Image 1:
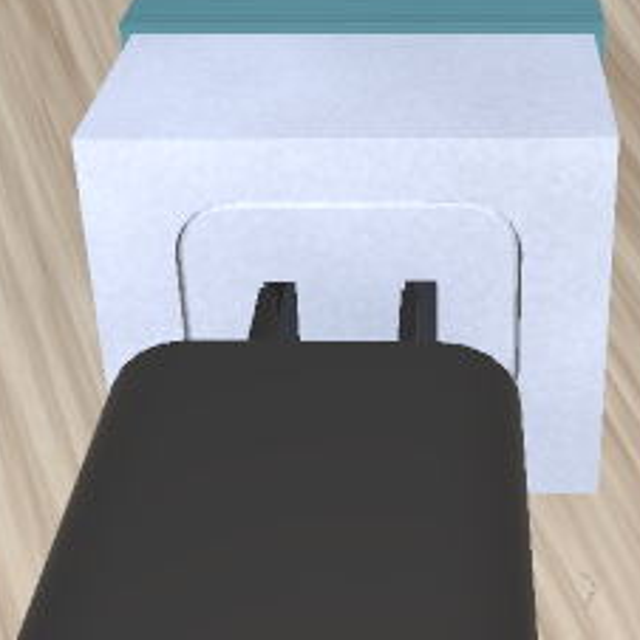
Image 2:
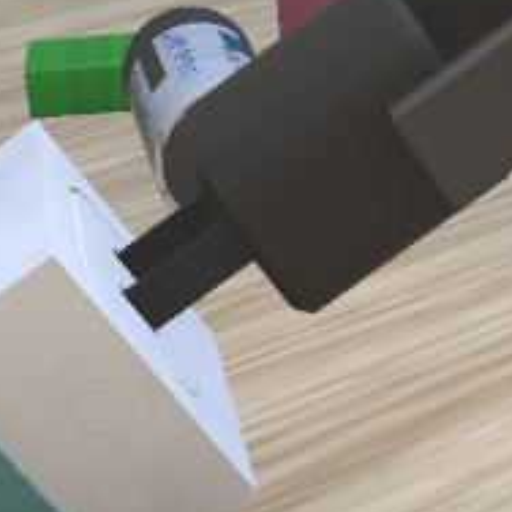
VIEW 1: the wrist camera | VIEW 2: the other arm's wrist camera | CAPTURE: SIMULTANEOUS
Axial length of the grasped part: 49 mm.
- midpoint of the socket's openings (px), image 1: [351, 315]
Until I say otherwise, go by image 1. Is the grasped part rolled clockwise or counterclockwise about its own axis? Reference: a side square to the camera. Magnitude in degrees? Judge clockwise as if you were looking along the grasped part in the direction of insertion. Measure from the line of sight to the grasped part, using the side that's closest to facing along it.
7° counterclockwise
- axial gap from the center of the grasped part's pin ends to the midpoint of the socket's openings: 0 mm
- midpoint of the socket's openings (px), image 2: [135, 290]
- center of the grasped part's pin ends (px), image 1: [339, 314]
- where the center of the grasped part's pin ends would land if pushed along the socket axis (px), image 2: [134, 292]
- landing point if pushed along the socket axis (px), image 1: [339, 313]
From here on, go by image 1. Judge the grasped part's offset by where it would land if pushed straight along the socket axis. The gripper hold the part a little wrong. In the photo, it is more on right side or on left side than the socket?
Left side
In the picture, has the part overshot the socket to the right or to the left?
It has overshot to the left.
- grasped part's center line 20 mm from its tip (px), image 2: [261, 200]
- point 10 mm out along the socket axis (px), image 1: [342, 394]
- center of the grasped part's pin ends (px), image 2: [135, 291]
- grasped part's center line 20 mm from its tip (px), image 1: [315, 488]
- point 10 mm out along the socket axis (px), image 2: [197, 245]
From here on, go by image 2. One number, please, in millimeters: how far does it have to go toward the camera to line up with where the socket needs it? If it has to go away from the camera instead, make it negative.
-1 mm
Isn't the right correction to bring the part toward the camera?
No
